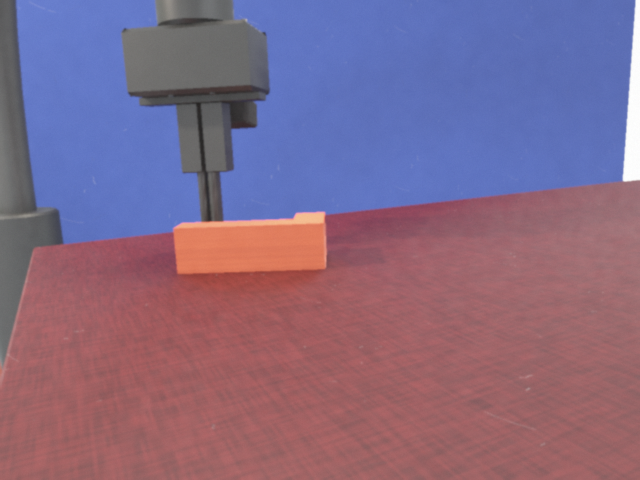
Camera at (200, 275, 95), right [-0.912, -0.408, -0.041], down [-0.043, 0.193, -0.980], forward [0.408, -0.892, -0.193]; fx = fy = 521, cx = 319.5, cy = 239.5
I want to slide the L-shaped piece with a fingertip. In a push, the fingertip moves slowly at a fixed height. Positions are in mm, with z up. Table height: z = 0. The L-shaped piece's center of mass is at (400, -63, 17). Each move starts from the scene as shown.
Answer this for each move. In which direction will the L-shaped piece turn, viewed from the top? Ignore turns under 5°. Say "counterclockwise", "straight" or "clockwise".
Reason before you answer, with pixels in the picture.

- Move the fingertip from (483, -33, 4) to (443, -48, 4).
Center of mass: (265, 243)
Path: (155, 262) to (208, 260)
The line of the push goes through the center of mass.
That leaves almost no lever to turn it.
Answer: straight

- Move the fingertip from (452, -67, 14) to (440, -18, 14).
Center of mass: (265, 243)
Path: (212, 243) to (186, 258)
Looking along the push, its line passes 49 mm right of the center of mass.
Pushing on the right turns it counterclockwise.
Answer: counterclockwise

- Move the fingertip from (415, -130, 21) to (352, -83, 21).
Center of mass: (265, 243)
Path: (289, 223) to (333, 236)
Looking along the push, its line passes 45 mm left of the center of mass.
Pushing on the left turns it clockwise.
Answer: clockwise

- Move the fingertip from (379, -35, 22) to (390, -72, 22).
Center of mass: (265, 243)
Path: (271, 245) to (282, 235)
Looking along the push, its line passes 13 mm right of the center of mass.
Pushing on the right turns it counterclockwise.
Answer: counterclockwise

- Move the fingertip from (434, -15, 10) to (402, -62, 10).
Center of mass: (265, 243)
Path: (191, 264) to (263, 252)
The line of the push goes through the center of mass.
The fingertip meets that side 57° from head-on, so it slides along it, and the force ends up left of the center of mass.
That turns it clockwise.
Answer: clockwise

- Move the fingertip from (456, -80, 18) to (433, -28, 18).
Center of mass: (265, 243)
Path: (217, 235) to (202, 249)
Looking along the push, its line passes 44 mm right of the center of mass.
Pushing on the right turns it counterclockwise.
Answer: counterclockwise

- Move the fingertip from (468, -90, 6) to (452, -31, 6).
Center of mass: (265, 243)
Path: (214, 246) to (185, 263)
Looking along the push, its line passes 58 mm right of the center of mass.
Pushing on the right turns it counterclockwise.
Answer: counterclockwise

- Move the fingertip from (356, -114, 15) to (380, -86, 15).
Center of mass: (265, 243)
Path: (344, 236) to (302, 241)
Looking along the push, its line passes 1 mm left of the center of mass.
That leaves almost no lever to turn it.
Answer: straight
